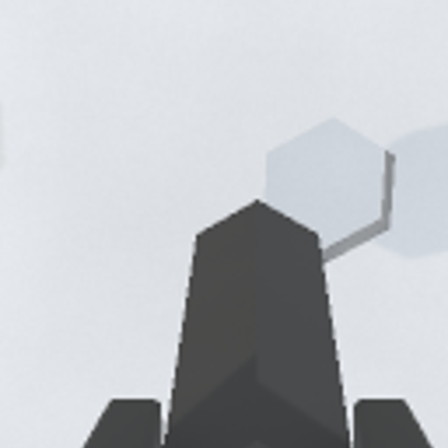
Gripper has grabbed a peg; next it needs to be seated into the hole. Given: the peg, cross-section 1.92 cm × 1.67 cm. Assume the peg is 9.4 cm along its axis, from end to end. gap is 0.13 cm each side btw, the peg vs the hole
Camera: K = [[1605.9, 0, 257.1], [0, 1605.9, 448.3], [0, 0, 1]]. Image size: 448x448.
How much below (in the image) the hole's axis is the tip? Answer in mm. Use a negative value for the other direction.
5.6

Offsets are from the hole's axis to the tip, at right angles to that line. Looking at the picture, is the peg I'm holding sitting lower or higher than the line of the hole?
lower

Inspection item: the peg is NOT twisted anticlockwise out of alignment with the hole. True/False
False

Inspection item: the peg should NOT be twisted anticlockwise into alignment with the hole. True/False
True

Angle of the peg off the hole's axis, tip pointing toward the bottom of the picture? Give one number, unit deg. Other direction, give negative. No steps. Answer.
-0.1

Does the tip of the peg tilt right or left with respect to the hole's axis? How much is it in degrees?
Right, 6.0 degrees
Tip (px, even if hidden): (257, 267)
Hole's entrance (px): (329, 191)
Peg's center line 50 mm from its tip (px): (257, 382)
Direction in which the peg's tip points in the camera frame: [0.00, -0.35, 0.93]
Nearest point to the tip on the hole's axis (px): (353, 225)
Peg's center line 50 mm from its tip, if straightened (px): (305, 381)
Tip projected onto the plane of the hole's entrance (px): (241, 230)
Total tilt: 6.0 degrees
